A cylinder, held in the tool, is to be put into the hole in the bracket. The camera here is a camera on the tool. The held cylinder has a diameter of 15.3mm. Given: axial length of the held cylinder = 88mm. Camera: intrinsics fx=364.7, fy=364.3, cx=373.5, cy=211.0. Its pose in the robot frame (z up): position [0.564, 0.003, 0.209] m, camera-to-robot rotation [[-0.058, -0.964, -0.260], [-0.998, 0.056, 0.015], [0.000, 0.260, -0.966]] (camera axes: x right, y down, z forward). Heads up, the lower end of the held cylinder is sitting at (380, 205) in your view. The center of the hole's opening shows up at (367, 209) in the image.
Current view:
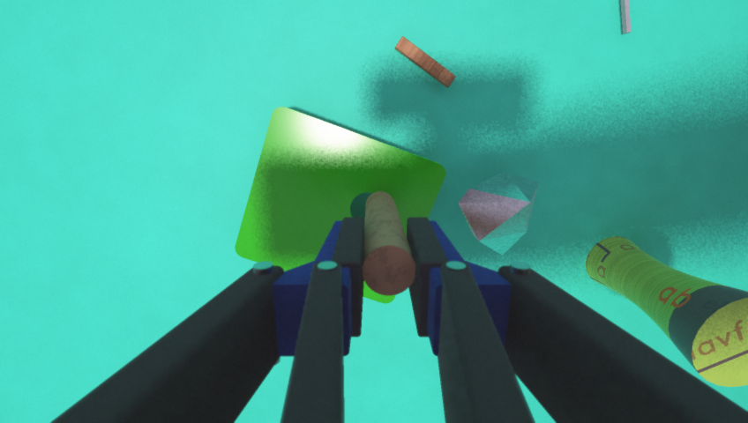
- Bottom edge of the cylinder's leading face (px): (380, 219)
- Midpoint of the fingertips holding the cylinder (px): (385, 246)
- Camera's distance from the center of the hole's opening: 19.4 cm
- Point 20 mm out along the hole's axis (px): (367, 220)
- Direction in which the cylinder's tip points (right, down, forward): [-0.01, -0.23, 0.97]
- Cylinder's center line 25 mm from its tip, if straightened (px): (381, 219)

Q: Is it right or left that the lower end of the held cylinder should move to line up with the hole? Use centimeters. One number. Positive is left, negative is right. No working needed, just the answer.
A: 0.7

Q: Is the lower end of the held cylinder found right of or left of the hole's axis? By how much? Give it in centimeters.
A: 0.7 cm right

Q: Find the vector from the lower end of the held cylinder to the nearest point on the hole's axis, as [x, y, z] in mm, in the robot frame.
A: [-2.8, 6.7, 0.0]

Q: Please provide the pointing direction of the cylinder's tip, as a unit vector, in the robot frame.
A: [-0.03, 0.01, -1.00]

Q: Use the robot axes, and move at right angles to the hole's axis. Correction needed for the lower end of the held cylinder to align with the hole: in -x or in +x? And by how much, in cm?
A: 0.3 cm -x

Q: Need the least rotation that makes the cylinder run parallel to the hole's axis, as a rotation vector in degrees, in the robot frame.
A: [-1, -2, 0]

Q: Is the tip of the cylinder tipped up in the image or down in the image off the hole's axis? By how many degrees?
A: 2° down

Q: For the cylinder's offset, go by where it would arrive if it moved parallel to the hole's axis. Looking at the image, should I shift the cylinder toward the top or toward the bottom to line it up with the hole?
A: Shift it toward the bottom of the image.

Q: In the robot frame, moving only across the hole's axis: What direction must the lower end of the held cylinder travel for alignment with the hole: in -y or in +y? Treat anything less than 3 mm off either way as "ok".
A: +y

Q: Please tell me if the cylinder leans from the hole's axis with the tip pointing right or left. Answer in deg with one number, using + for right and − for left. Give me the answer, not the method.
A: -1

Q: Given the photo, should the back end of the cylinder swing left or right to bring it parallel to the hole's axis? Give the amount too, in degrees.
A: 1° left
